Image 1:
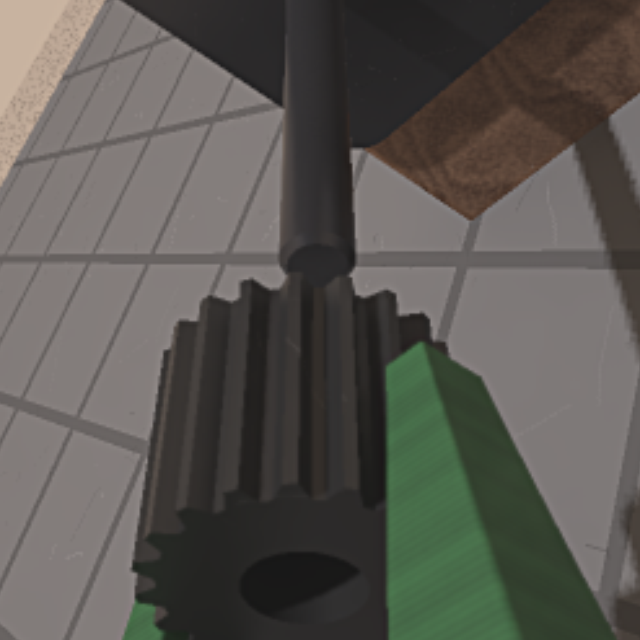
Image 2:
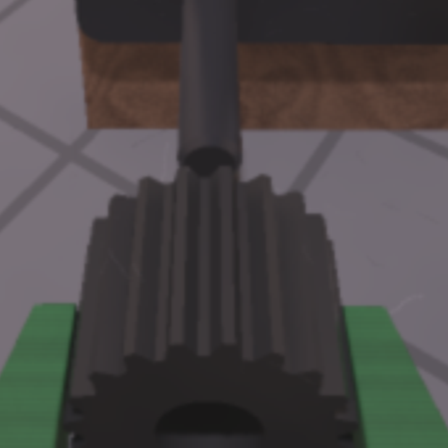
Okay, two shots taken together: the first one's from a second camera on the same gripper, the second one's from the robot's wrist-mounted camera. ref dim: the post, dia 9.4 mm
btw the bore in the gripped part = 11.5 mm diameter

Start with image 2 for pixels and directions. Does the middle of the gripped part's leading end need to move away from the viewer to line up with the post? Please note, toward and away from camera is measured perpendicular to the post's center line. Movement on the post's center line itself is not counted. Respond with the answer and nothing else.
Yes

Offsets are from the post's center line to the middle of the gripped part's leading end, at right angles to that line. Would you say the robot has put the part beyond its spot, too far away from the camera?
No

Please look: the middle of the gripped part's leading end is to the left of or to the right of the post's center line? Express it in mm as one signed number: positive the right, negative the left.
0
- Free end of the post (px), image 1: [317, 266]
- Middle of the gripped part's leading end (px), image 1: [306, 373]
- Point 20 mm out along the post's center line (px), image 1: [319, 424]
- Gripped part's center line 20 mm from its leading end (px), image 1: [304, 576]
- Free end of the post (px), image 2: [209, 164]
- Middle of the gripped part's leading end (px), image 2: [210, 252]
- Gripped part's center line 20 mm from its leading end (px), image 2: [209, 423]
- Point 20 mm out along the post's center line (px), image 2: [210, 298]
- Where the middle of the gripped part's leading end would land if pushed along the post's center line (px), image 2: [209, 156]
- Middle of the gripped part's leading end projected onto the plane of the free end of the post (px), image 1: [306, 259]
